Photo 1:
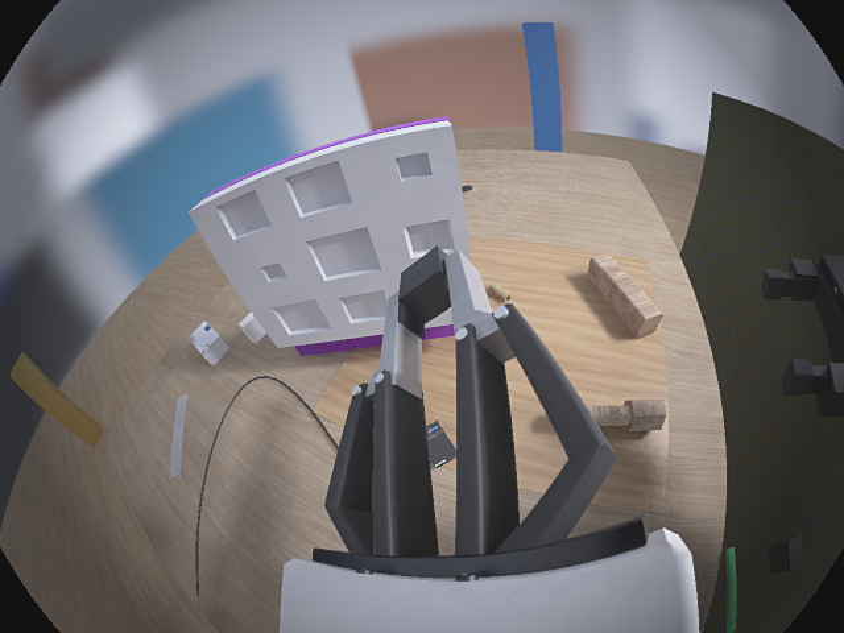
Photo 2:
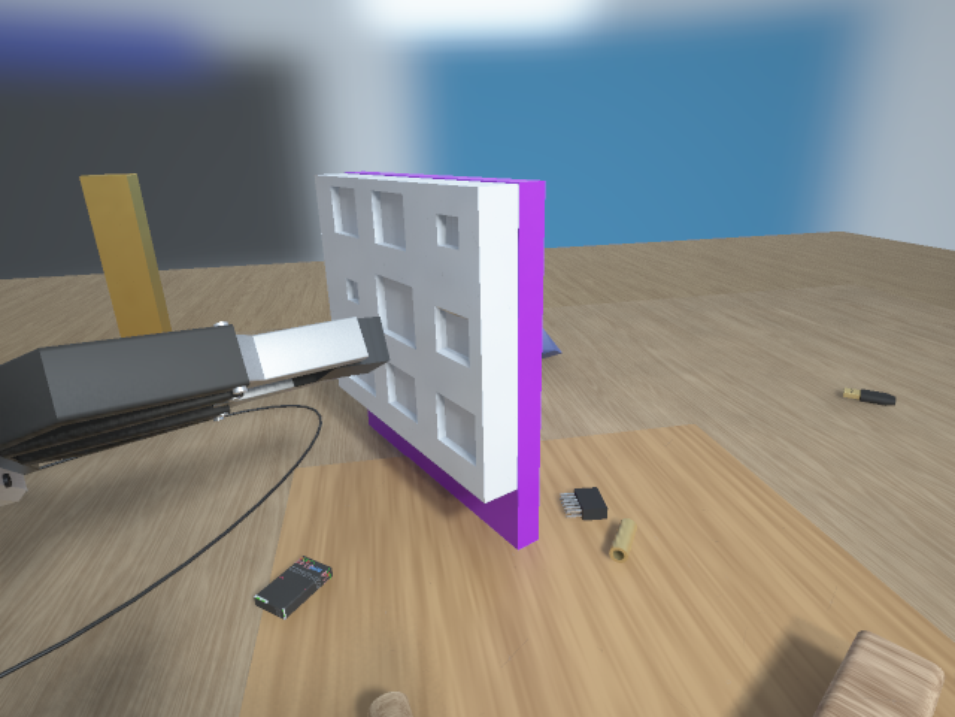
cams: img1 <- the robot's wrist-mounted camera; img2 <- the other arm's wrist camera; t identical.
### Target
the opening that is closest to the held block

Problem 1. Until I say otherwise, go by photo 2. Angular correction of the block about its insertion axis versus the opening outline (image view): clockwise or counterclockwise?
clockwise

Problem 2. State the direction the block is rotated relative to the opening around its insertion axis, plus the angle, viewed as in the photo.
counterclockwise, 30°

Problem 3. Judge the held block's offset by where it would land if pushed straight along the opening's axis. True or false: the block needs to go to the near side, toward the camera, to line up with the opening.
False

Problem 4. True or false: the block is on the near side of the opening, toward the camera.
True

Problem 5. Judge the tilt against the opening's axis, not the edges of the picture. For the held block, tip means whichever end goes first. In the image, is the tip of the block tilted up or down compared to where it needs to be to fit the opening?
down

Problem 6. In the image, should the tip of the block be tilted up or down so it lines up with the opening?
up

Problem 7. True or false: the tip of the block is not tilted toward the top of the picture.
True

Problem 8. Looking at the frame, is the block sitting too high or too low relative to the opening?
Too high
